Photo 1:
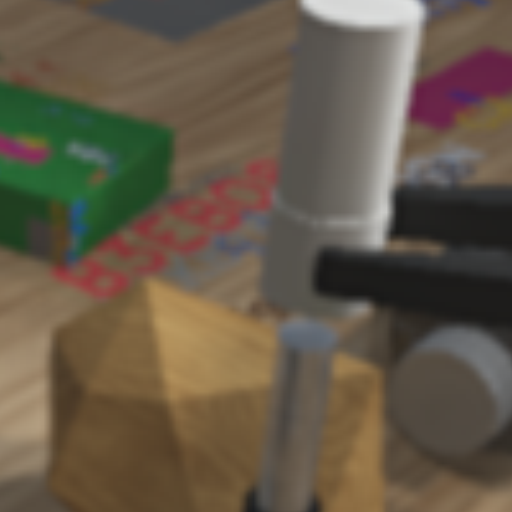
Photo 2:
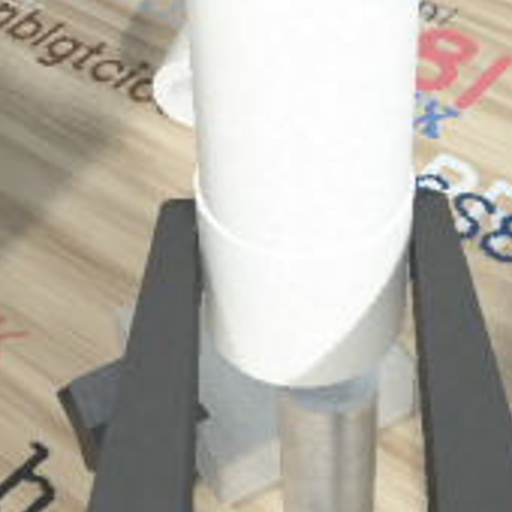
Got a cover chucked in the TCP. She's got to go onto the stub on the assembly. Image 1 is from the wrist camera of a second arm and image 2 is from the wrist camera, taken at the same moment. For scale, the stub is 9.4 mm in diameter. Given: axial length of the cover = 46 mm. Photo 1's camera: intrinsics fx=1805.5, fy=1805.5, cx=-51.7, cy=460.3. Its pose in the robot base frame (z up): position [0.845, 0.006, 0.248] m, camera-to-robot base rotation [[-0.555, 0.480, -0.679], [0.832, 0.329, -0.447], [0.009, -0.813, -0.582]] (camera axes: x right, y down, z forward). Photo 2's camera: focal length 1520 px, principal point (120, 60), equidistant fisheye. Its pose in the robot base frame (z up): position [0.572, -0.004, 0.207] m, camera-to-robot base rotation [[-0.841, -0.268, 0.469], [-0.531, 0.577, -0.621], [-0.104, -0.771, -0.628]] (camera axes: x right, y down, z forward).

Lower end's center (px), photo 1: (315, 292)
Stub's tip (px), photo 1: (307, 335)
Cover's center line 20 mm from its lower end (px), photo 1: (334, 173)
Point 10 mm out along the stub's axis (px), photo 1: (315, 280)
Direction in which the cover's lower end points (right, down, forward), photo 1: [-0.03, 0.82, 0.57]
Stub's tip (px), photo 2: (327, 372)
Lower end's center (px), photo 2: (304, 309)
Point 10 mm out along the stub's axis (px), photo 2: (327, 299)
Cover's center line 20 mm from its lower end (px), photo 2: (304, 140)
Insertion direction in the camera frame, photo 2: [0.10, 0.77, 0.63]
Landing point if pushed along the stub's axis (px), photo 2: (306, 373)
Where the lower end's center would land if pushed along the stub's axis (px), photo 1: (308, 341)

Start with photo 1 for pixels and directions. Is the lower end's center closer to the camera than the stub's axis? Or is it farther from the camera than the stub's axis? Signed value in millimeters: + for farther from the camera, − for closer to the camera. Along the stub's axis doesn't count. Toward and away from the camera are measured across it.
-1.9

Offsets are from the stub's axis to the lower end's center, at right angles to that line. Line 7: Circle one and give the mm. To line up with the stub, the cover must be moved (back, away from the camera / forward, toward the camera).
Back, away from the camera, 1.9 mm

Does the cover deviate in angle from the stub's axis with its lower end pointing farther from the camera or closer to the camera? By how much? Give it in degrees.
1.2° closer

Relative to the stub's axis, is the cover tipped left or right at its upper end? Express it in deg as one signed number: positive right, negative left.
0.7

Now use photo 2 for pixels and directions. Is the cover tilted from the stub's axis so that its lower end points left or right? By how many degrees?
1.1° left
